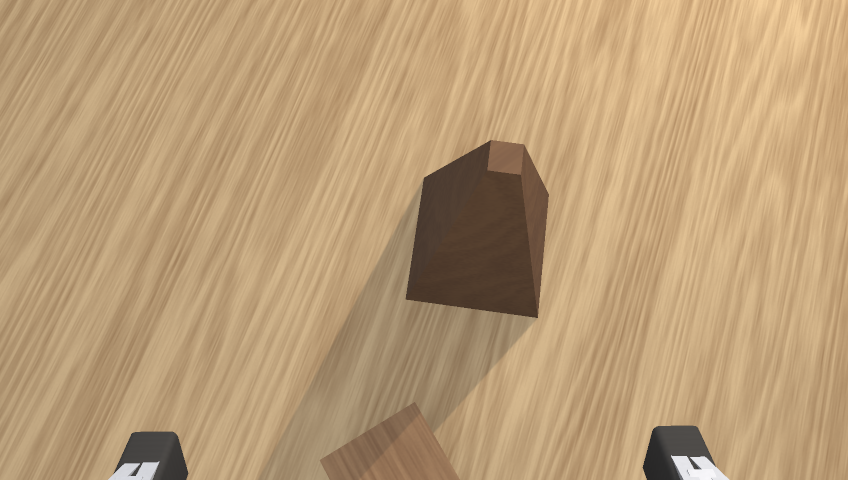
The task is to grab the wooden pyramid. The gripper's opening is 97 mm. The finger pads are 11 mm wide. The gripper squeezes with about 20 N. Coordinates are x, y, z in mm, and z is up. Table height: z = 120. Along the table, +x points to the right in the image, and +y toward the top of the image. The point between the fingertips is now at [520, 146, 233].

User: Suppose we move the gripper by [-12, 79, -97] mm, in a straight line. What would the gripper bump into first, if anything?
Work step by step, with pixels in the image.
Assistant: Path of the gripper's tip: [416, 450] to [385, 235]
Height above the table: 113 mm to 15 mm
After 97 mm, a finger hits the wooden pyramid at [531, 266].
Answer: The wooden pyramid
